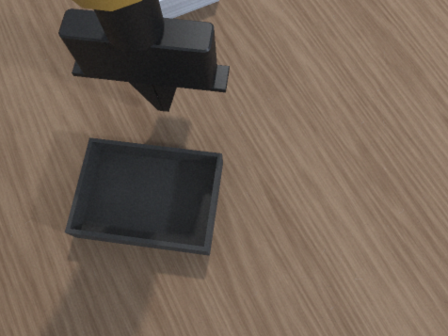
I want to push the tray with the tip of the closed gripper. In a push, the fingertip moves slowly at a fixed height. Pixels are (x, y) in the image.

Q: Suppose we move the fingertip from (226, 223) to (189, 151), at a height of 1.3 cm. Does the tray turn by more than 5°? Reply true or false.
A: true
